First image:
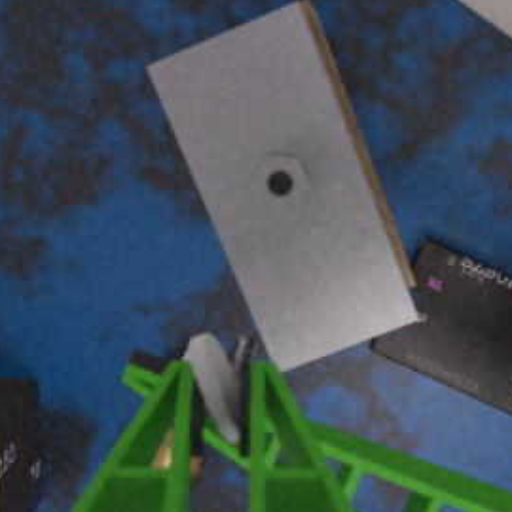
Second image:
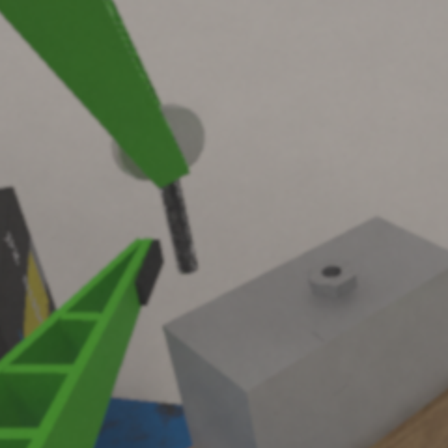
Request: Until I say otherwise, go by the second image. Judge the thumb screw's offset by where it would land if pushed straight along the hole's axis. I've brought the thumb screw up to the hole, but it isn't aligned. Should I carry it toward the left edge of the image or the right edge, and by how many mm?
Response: The right edge, 26.8 mm
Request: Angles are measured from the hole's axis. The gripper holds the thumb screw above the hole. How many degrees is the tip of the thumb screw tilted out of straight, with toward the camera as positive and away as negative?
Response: +4°
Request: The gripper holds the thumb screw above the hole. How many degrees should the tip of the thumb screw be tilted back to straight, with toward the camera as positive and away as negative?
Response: -4°
